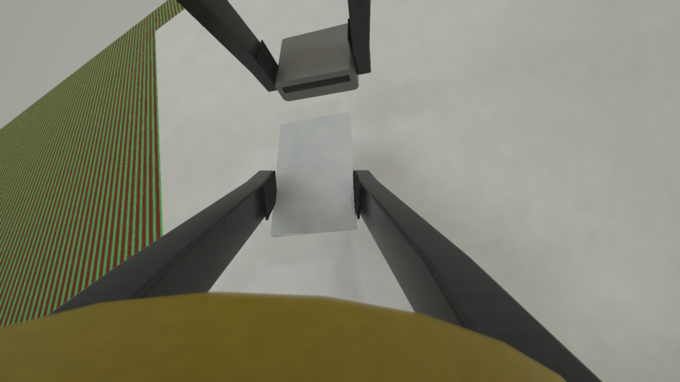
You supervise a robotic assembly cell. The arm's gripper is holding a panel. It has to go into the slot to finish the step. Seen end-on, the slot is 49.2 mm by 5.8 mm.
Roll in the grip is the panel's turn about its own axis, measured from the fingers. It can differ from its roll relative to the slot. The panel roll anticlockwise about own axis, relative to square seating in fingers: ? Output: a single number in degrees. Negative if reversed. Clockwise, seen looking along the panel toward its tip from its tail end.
16
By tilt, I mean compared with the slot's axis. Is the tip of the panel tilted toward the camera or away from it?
away
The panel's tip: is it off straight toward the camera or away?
Away, by 4°.
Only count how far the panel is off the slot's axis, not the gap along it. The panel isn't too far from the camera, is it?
Yes, it is.
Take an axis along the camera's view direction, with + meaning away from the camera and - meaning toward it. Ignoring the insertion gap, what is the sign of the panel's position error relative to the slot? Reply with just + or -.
+
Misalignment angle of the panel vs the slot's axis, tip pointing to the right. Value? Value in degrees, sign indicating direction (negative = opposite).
-2
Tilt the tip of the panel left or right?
Right
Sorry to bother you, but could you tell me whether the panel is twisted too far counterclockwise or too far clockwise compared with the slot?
Clockwise
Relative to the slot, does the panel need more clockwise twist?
No.
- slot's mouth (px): (315, 84)
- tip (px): (314, 119)
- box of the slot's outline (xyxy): [281, 74, 350, 93]
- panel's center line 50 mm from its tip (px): (313, 187)
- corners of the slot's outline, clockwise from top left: (281, 87), (348, 74), (350, 81), (284, 93)
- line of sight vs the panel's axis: 50 degrees
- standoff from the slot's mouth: 28.3 mm
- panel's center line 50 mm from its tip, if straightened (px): (309, 189)
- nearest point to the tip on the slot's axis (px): (312, 118)
